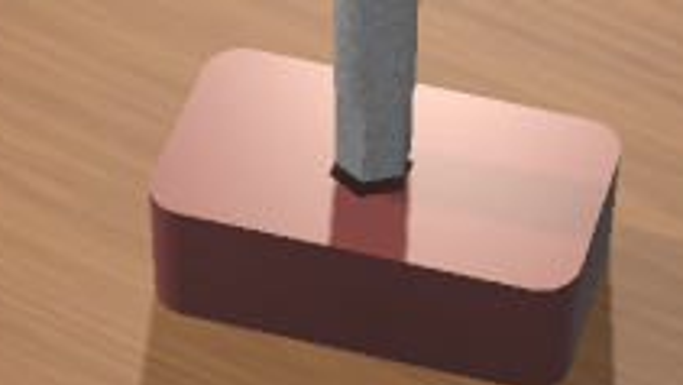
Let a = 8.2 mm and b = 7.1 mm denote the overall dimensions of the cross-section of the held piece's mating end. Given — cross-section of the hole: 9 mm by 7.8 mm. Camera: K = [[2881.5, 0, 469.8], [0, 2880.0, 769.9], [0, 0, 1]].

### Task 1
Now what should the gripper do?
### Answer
It's lined up and straight, so push it straight in.
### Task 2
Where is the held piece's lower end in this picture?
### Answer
(372, 159)
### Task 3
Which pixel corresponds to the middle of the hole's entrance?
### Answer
(371, 168)
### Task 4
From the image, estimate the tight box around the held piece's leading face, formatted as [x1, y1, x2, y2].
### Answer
[340, 137, 404, 181]
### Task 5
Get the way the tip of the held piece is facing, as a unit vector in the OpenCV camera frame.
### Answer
[-0.04, 0.59, 0.81]
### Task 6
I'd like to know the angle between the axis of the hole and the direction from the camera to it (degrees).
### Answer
48.1°
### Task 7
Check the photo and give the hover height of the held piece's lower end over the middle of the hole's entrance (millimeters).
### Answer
1.1 mm
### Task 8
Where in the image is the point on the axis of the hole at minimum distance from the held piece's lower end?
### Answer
(371, 160)
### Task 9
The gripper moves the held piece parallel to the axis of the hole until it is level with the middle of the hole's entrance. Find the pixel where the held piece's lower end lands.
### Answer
(372, 167)
